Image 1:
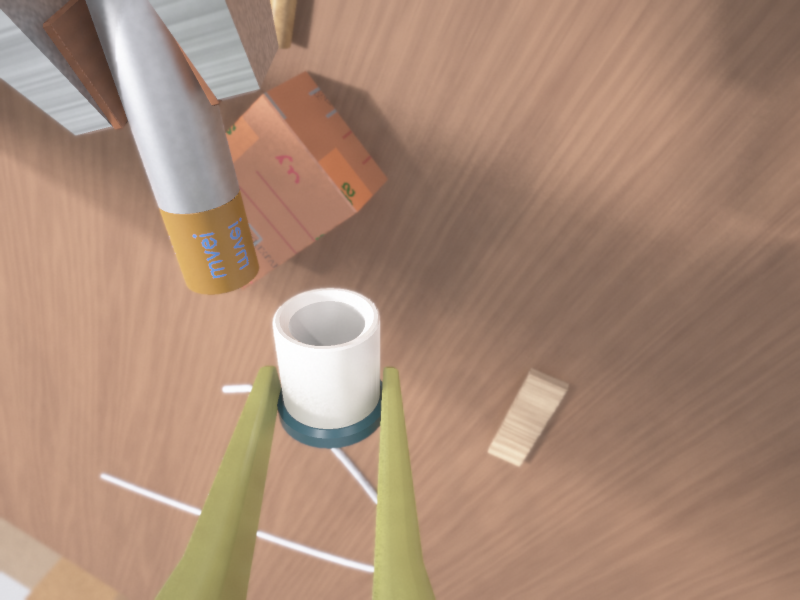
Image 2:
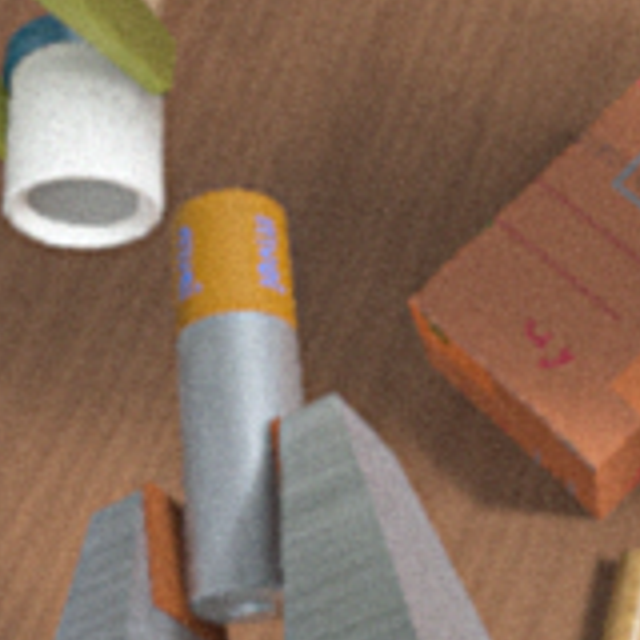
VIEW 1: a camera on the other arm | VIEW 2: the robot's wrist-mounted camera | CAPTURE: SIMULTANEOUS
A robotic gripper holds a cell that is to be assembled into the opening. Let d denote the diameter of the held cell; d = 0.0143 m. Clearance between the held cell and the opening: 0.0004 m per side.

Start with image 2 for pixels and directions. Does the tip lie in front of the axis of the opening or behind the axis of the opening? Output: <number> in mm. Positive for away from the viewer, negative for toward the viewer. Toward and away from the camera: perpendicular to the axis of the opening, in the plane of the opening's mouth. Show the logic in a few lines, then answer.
Image 2: tip at (227, 220), opening at (82, 212)
Image 1: tip at (223, 274), opening at (326, 316)
Let g be the gap along the axis, d the offset away from image 2's camera, and s the offset to the right in image 2
s ≈ 18.7 mm
In image 2 it looks 0.2 mm out along the axis: 0.87 g + 0.49 d - 0.03 s = 0.2
In image 1 it looks -19.6 mm across the axis (right is positive): 0.75 d - 0.66 s = -19.6
Solving: g = 6.3 mm, d = -9.7 mm
So: -9.7
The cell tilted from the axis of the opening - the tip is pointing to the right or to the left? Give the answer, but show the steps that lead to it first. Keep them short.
Tip at (227, 220)
50 mm back along its center line: (252, 606)
If it were straight, that would be at (229, 615)
The difference has a component of 21.2 px to the right
At about 8.98 px/mm, that's 21.2 / 8.98 = 2.4 mm
Its rear end leans asin(2.4 / 50) = 3° that way, so its tip points to the left
So: left
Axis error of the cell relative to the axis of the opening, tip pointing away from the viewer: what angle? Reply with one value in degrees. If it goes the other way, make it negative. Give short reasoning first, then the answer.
If it were straight, the cell would be seen about 61° from end-on
It's seen about 57° from end-on
Its rear end leans 61 - 57 = 4° toward the viewer, so its tip points away from the viewer
So: +4
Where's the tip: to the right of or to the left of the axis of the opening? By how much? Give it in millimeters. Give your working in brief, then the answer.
Tip at (227, 220), opening at (82, 212)
Gap along the axis ≈ 6.2 mm
Pushed straight in, it lands at (227, 177)
Its miss has a component of 144.2 px to the right
Scale that way ≈ 7.73 px/mm
Offset = 144.2 / 7.73 = 18.7 mm
So: 18.7 mm right
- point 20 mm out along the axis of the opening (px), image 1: (320, 224)
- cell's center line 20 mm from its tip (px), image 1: (194, 180)
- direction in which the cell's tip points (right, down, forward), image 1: [0.07, 0.79, 0.61]
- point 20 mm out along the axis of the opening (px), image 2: (77, 350)
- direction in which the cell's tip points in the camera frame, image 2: [0.00, -0.92, 0.38]
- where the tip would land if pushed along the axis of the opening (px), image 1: (228, 300)
